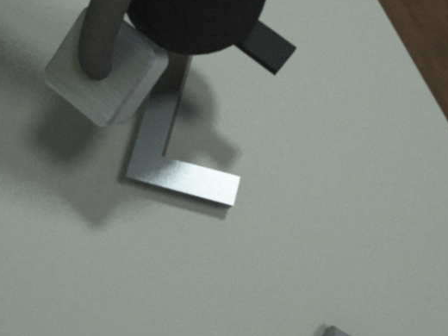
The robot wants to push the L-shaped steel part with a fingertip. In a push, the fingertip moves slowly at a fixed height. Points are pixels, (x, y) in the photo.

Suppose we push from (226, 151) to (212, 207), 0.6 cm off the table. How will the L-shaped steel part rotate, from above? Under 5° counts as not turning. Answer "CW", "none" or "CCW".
CW
